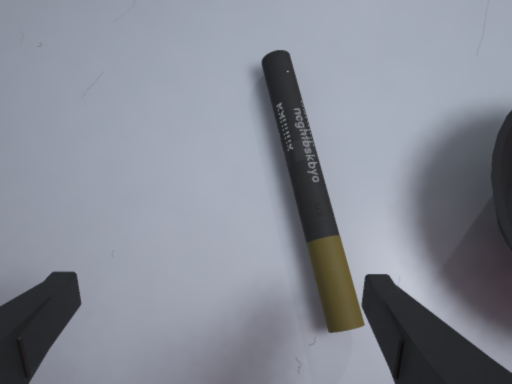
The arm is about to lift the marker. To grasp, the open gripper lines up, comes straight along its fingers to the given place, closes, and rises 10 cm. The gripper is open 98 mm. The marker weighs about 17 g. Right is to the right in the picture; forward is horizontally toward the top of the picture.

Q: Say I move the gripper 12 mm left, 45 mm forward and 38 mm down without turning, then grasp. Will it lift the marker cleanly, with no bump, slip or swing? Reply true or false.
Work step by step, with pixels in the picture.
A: Open fingertips: [102, 192] and [308, 194]
Their height above the table: 10 mm
Way in: a finger hits the marker at [320, 215].
Answer: false

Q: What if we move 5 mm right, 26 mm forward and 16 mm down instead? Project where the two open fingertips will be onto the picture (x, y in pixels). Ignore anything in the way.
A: [116, 223] and [358, 225]
